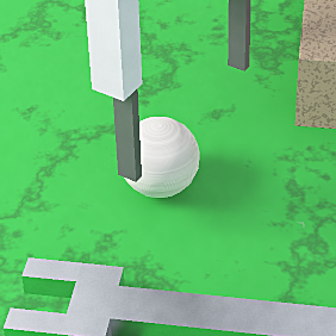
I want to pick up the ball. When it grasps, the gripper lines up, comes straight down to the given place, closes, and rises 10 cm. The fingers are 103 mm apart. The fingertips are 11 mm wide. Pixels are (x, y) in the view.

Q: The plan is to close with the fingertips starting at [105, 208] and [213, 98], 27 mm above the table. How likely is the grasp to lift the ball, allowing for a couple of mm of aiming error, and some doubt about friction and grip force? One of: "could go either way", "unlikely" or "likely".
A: could go either way
